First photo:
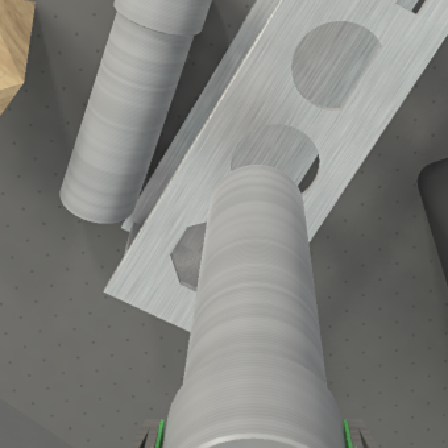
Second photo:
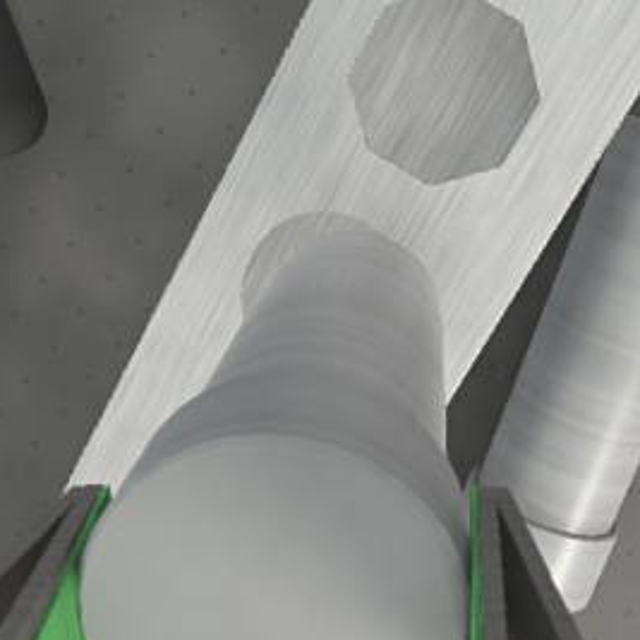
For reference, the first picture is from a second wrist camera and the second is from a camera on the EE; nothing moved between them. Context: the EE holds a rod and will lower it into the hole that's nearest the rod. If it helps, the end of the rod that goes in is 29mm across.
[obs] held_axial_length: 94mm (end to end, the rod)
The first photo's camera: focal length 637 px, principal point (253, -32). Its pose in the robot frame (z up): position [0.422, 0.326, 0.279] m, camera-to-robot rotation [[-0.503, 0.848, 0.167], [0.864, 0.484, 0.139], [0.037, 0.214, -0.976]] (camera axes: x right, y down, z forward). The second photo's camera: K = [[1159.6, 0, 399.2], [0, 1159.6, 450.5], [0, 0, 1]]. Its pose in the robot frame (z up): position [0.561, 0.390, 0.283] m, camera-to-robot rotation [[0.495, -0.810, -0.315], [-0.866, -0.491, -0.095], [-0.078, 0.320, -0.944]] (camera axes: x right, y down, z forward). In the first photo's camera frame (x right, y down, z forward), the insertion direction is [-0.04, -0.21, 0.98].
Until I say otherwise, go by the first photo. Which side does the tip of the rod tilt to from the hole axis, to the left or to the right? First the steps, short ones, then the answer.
Tip at (256, 209)
50 mm back along its center line: (255, 326)
If it were straight, that would be at (265, 336)
The difference has a component of 9.2 px to the left
At about 4.38 px/mm, that's 9.2 / 4.38 = 2.1 mm
Its tail end leans asin(2.1 / 50) = 2° that way, so its tip points to the right
Final answer: Right
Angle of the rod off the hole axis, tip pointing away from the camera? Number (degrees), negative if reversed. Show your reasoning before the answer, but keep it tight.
If it were straight, the rod would be seen about 33° from end-on
It's seen about 30° from end-on
Its tail end leans 33 - 30 = 3° nearer to the camera, so its tip points further from the camera
Final answer: 3
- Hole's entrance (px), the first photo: (275, 165)
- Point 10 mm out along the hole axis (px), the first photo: (277, 181)
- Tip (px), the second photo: (351, 321)
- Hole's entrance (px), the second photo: (325, 298)
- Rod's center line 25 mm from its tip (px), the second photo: (339, 369)
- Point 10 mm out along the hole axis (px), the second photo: (317, 310)
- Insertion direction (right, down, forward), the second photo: [0.08, -0.32, 0.94]
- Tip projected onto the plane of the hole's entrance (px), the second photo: (367, 293)
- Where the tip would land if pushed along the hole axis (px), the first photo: (253, 168)
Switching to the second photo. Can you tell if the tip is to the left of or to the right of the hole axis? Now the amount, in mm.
7.4 mm right
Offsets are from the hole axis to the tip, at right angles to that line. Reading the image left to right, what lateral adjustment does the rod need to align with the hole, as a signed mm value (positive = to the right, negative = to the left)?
-7.4 mm
